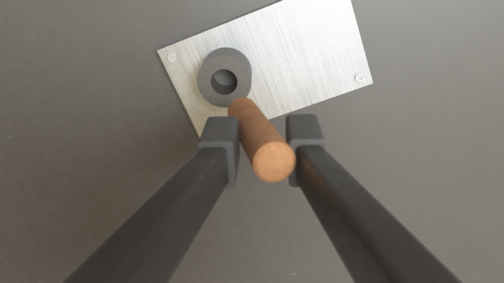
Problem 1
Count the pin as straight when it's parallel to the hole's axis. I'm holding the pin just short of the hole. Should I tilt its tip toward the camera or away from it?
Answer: Toward the camera.

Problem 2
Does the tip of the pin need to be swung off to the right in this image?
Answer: Yes.

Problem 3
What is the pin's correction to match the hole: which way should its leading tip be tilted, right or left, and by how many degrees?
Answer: Right, 10 degrees

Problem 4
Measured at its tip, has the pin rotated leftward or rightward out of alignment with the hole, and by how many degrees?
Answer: Leftward, 10°

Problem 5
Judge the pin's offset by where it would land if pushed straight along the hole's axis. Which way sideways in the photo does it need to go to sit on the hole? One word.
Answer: left

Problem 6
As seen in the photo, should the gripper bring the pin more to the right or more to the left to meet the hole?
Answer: It should bring it more to the left.

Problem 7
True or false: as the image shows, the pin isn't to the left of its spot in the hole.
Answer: True
